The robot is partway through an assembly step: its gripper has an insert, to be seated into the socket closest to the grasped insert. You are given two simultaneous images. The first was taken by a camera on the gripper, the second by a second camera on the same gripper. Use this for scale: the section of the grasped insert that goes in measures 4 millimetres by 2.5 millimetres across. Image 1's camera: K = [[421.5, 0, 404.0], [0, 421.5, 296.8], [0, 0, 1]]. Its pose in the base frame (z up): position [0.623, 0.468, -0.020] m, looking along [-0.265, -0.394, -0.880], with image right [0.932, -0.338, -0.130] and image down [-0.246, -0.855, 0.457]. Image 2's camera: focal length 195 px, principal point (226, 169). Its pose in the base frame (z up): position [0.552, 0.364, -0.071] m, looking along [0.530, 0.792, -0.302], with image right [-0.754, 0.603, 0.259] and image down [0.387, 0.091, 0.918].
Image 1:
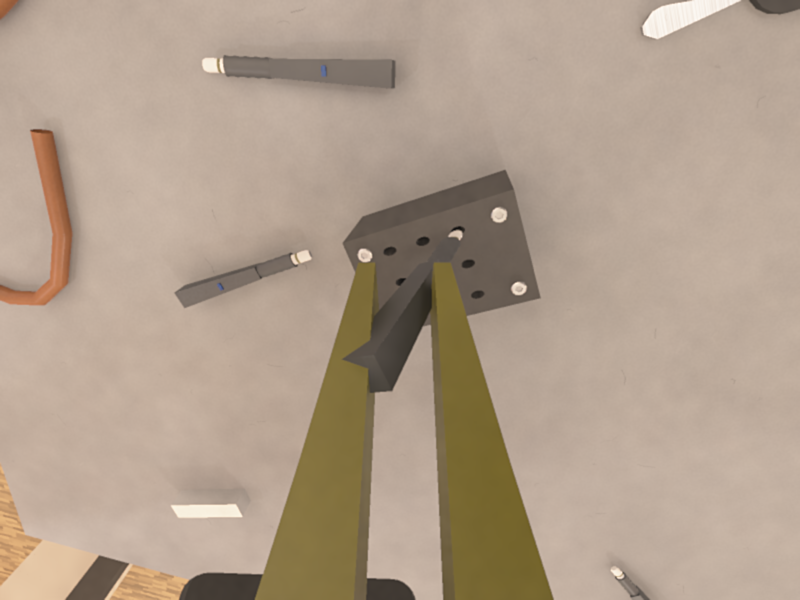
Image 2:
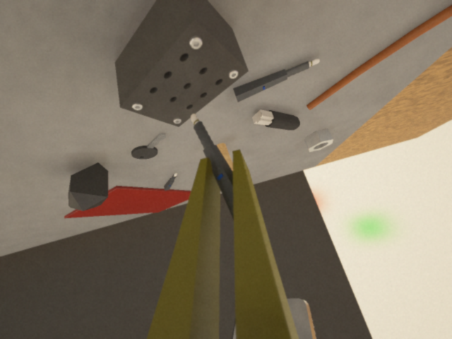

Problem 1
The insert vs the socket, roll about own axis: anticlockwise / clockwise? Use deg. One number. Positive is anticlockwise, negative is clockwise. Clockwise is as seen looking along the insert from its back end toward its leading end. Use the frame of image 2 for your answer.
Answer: +3
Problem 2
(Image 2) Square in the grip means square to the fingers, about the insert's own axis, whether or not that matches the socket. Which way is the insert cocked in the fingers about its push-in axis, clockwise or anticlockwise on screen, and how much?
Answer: anticlockwise, 24°
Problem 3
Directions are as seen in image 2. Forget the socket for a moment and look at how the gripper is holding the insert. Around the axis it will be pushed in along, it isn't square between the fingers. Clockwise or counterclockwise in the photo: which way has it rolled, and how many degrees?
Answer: counterclockwise, 24 degrees
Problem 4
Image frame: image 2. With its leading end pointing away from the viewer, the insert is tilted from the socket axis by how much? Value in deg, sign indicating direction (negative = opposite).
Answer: +9
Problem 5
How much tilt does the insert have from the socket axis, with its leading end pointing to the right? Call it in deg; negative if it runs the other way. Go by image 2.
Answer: -11
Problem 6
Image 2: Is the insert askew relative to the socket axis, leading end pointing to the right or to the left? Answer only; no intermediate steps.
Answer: Left
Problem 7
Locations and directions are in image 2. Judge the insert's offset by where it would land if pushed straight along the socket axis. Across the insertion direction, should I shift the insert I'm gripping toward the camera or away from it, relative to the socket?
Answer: I should shift it toward the camera.
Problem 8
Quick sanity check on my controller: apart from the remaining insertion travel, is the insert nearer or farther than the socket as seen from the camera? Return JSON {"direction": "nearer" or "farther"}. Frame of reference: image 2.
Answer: {"direction": "farther"}
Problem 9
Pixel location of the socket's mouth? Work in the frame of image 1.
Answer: (457, 231)
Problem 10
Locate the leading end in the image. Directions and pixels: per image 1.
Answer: (456, 233)
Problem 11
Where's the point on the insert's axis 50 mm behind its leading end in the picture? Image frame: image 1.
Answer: (388, 338)
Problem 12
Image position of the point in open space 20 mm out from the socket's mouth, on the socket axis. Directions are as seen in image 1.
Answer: (456, 256)
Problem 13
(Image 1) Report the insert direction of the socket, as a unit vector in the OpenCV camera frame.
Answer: [0.13, -0.46, 0.88]
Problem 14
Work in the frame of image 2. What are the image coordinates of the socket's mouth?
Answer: (189, 106)
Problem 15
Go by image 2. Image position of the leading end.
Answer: (192, 115)
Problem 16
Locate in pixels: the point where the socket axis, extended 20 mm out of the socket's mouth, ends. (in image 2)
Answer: (197, 139)
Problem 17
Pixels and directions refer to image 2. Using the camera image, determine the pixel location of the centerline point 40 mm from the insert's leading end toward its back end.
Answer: (225, 177)
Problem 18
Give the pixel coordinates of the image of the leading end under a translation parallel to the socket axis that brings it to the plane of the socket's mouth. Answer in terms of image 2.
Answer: (190, 107)
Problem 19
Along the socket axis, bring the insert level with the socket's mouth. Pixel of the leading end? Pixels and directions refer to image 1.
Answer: (457, 228)
